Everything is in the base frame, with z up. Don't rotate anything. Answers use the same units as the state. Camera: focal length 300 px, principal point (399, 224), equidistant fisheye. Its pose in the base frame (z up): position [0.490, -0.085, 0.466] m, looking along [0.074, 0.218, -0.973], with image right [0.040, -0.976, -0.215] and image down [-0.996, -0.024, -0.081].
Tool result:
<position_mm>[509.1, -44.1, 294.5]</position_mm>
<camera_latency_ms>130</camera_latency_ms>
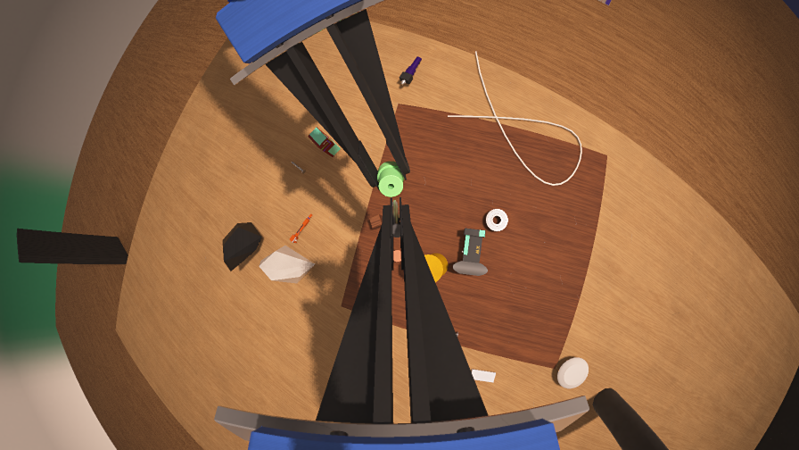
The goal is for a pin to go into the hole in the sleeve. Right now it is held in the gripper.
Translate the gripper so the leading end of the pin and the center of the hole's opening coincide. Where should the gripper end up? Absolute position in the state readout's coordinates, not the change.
[522.2, -36.6, 276.4]

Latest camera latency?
130 ms

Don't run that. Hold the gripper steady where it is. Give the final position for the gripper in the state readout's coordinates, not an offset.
[509.1, -44.1, 294.5]
